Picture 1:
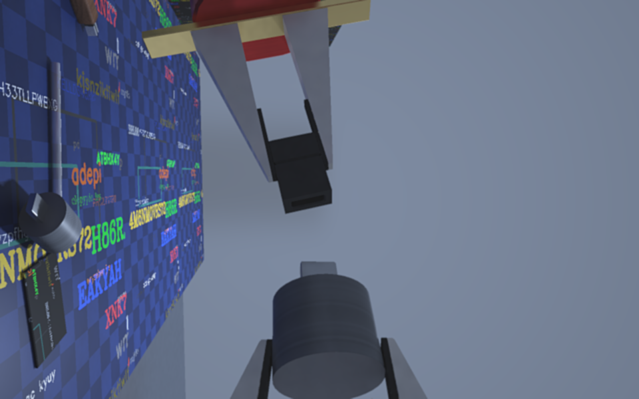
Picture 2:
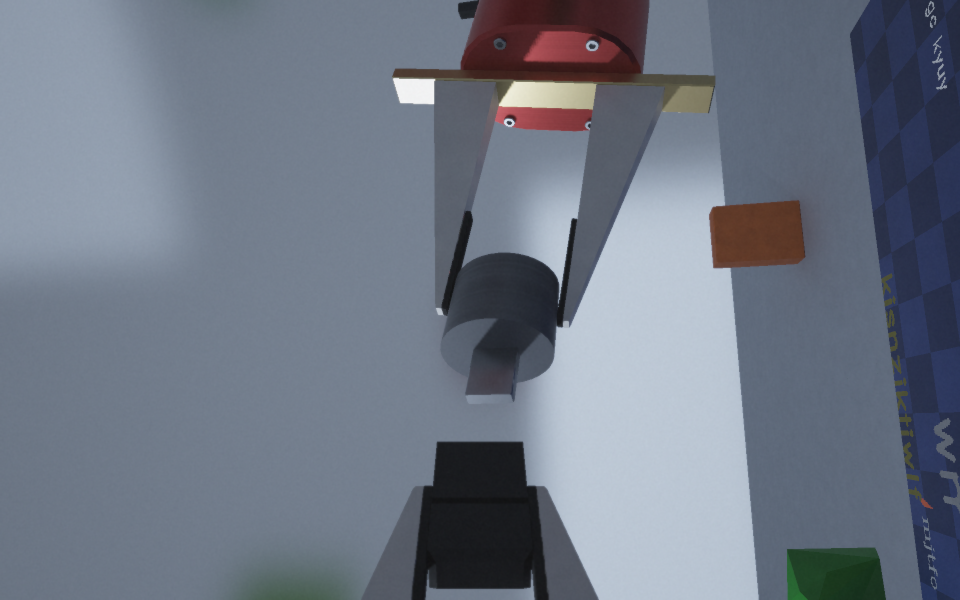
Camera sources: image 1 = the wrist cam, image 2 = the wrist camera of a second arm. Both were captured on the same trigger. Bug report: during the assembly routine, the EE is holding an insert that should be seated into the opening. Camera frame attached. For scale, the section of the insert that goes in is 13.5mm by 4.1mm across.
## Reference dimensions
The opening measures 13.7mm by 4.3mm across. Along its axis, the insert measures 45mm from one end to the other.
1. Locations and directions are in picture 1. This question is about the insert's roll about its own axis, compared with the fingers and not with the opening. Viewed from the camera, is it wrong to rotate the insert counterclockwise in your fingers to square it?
No
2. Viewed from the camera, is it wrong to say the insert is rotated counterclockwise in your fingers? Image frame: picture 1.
Yes
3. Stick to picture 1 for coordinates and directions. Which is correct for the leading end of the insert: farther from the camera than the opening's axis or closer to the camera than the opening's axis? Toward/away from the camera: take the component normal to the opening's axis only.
Farther
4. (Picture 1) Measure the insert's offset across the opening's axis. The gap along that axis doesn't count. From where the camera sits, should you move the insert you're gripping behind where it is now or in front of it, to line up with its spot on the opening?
In front
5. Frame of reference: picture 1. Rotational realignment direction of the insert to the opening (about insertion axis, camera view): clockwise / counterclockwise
counterclockwise
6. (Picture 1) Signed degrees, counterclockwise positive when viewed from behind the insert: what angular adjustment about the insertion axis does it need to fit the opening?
+11.0
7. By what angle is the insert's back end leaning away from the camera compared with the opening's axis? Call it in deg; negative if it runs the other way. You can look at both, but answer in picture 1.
-18.2
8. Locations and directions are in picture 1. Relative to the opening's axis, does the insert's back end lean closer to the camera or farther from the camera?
Closer
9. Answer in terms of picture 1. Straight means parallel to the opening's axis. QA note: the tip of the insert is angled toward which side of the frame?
Right
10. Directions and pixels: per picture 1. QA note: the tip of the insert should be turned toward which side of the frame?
Left
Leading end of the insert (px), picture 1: (317, 265)
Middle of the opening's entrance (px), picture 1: (308, 201)
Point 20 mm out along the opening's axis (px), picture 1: (319, 244)
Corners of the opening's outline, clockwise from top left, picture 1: (291, 202), (324, 195), (324, 201), (292, 208)
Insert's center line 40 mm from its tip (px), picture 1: (327, 362)
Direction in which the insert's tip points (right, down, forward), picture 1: [-0.08, -0.63, 0.77]
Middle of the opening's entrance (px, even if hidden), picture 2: (479, 459)
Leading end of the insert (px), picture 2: (489, 399)
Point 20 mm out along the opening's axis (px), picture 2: (479, 408)
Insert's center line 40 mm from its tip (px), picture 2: (505, 297)
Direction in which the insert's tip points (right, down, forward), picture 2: [-0.14, 0.70, -0.70]
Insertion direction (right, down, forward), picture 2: [0.00, 0.46, -0.89]
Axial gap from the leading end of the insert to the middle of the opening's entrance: 27 mm
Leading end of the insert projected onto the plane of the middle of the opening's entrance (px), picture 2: (490, 466)
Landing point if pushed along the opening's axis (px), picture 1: (302, 206)
